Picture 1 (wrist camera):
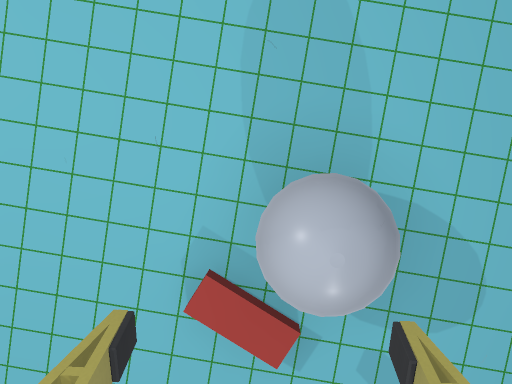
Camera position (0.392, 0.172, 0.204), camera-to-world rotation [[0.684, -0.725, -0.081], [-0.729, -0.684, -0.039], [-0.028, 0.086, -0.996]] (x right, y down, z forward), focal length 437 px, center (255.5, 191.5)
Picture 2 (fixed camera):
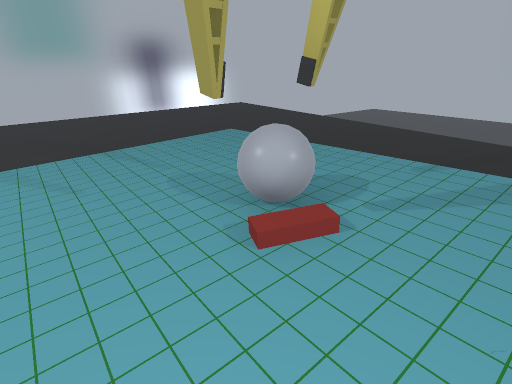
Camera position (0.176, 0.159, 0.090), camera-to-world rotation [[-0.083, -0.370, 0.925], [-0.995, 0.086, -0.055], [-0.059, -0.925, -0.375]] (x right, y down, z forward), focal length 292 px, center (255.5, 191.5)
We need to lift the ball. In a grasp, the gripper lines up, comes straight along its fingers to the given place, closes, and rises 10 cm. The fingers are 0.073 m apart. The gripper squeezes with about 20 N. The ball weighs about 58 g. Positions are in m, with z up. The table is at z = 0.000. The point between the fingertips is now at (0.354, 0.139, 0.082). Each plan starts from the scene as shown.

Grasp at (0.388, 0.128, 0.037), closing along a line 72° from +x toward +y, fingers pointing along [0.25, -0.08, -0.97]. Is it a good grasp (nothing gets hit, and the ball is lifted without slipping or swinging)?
Yes.

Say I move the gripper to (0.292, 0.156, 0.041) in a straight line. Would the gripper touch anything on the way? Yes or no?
No

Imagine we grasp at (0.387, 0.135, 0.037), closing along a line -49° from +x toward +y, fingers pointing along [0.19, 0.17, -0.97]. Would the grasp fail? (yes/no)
no

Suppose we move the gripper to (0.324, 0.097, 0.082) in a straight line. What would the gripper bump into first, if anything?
Nothing

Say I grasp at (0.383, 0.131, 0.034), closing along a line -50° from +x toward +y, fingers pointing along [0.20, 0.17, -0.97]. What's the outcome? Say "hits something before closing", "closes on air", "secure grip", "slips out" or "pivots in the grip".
secure grip

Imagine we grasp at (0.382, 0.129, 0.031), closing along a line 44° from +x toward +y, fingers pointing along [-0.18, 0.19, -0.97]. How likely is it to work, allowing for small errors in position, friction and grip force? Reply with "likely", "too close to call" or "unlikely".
likely

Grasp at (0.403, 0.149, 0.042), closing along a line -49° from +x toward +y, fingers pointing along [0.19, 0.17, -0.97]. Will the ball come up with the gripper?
No.

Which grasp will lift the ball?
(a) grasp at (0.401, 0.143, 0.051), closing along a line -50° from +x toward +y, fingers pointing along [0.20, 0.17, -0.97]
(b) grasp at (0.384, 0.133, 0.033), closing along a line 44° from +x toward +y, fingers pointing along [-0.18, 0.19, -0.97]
(b)

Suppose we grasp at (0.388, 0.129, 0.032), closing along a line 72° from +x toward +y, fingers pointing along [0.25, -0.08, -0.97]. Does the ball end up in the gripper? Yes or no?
Yes

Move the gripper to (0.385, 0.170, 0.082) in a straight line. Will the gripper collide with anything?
No
